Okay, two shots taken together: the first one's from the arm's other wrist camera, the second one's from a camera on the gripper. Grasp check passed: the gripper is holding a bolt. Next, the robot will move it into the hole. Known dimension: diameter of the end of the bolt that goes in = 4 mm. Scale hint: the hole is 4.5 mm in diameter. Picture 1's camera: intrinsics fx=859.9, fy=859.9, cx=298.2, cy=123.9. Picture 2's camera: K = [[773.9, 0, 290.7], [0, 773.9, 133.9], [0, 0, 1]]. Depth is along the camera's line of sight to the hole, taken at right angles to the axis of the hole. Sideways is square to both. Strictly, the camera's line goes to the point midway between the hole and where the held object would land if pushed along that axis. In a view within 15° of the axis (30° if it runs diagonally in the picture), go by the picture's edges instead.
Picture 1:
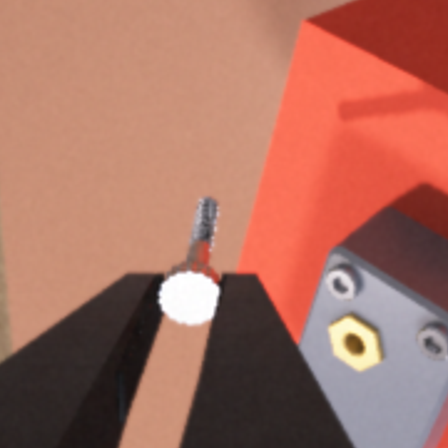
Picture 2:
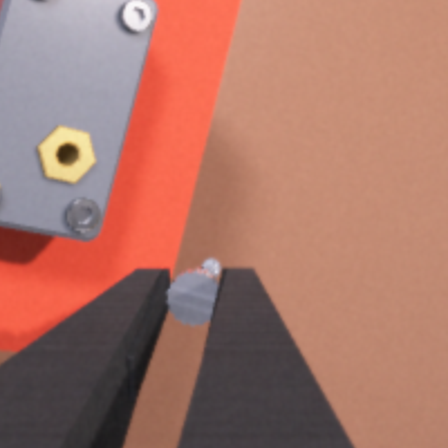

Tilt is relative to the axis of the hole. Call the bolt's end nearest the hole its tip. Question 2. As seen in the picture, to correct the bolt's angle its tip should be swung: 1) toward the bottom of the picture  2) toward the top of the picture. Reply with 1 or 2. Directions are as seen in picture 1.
1
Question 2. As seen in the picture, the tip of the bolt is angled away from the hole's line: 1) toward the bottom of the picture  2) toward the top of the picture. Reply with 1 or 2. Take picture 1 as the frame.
2
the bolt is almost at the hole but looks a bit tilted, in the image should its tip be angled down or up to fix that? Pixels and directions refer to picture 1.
its tip should be angled down.
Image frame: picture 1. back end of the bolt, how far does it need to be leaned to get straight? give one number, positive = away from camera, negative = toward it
+22°
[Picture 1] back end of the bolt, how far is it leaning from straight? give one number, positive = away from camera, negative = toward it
-22°
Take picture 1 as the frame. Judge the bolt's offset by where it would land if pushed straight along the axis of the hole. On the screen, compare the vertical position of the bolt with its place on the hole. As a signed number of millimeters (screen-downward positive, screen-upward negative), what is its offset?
-37 mm
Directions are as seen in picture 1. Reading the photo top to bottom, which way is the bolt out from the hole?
Toward the top
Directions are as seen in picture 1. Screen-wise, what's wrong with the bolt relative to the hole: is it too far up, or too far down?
It's too far up on the screen.
